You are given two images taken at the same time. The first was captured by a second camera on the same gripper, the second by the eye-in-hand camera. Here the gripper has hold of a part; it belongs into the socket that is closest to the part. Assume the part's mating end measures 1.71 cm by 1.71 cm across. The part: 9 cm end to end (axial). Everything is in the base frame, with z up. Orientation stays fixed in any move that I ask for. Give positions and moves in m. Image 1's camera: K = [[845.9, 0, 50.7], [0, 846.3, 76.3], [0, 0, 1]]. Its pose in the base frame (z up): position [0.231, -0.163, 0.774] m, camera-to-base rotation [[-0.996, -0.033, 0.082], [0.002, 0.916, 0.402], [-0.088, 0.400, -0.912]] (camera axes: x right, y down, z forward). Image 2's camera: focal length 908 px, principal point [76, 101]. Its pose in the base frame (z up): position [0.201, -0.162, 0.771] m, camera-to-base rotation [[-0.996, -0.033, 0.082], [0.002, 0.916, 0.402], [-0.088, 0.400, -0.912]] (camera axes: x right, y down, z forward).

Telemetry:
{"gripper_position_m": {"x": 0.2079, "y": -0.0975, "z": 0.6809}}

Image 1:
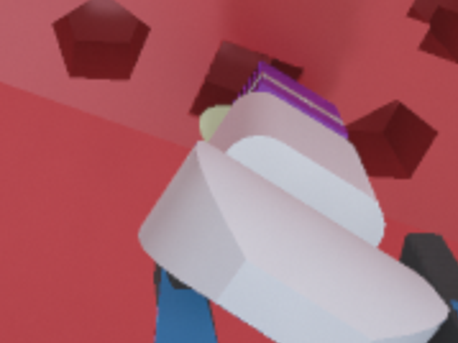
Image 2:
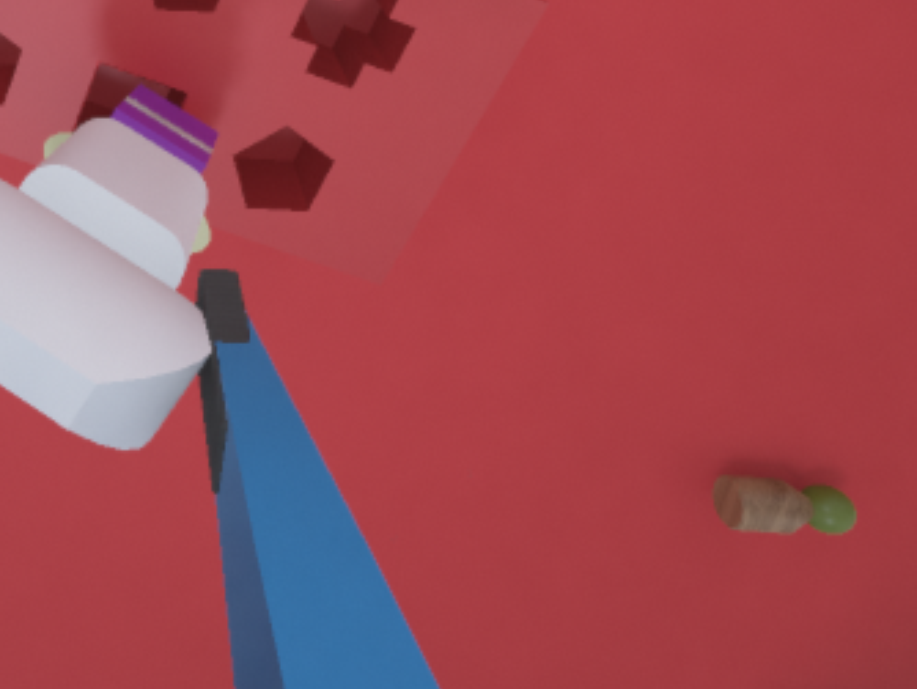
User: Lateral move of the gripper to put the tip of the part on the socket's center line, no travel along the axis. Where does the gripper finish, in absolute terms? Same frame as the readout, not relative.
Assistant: {"x": 0.2136, "y": -0.1013, "z": 0.6809}
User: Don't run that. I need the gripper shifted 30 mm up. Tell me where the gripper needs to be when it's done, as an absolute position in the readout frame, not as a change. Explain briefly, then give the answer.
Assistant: Now at {"x": 0.2079, "y": -0.0975, "z": 0.6809}
Move by {"x": 0.0000, "y": 0.0000, "z": 0.0300}
x: 0.2079 + 0.0000 = 0.2079
y: -0.0975 + 0.0000 = -0.0975
z: 0.6809 + 0.0300 = 0.7109
Final answer: {"x": 0.2079, "y": -0.0975, "z": 0.7109}
